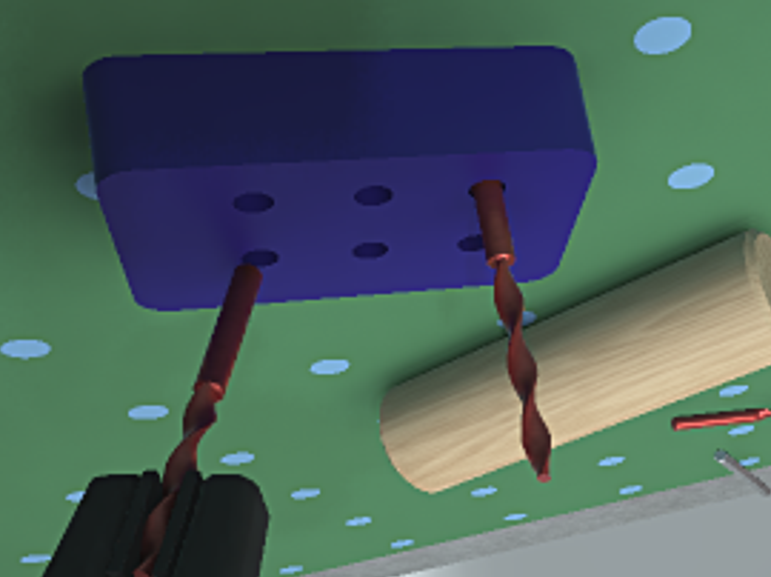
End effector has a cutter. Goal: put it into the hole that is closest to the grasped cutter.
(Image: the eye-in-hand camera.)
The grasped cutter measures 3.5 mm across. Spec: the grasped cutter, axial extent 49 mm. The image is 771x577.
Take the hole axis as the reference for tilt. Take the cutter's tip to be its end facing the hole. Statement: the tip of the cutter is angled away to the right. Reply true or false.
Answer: true

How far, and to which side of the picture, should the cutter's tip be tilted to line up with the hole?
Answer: 17° to the left

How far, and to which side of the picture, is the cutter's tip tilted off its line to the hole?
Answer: 17° to the right

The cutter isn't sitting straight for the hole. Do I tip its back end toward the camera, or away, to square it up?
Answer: Away

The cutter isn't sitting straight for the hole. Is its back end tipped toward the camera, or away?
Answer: Toward

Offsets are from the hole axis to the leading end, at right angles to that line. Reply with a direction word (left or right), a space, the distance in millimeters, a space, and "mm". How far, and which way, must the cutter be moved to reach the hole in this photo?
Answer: right 2 mm

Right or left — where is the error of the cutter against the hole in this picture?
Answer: Left

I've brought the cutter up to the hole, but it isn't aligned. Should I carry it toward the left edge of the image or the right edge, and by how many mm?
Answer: The right edge, 2 mm

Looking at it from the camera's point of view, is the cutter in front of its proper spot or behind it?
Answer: behind

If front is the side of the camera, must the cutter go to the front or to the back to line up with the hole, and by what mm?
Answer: To the front, 2 mm.
